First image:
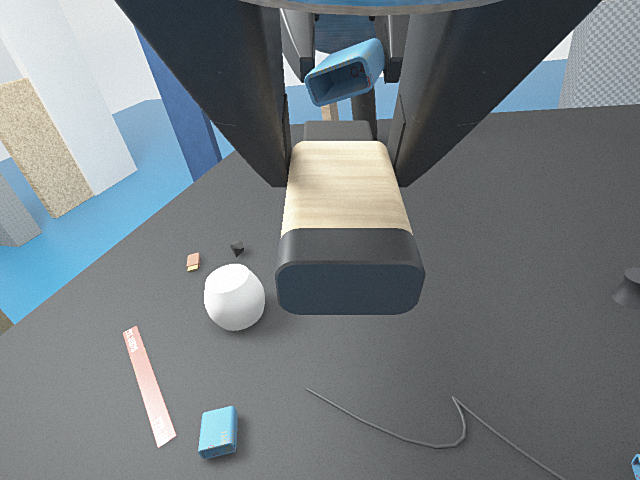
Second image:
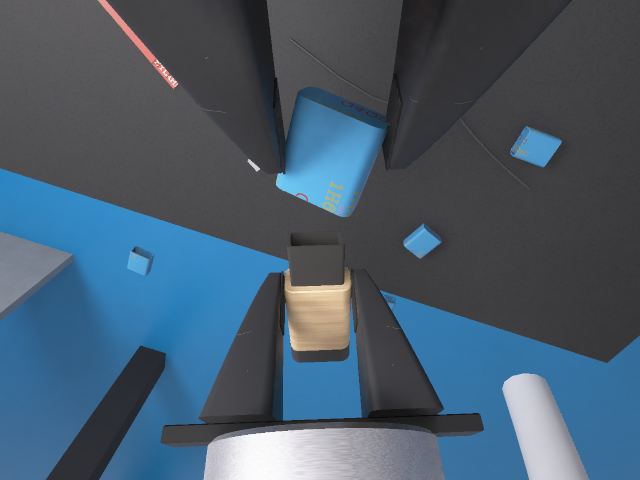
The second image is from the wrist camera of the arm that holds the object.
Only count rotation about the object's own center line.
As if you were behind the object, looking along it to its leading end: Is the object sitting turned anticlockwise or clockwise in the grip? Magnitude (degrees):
Clockwise, 22°

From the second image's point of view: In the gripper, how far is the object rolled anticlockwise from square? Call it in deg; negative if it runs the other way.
-22

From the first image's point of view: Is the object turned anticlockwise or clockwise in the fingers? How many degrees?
Anticlockwise, 22°

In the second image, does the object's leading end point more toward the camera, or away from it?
Away

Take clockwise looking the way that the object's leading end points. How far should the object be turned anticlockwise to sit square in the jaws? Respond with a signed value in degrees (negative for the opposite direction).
22

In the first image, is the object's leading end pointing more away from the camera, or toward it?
Toward
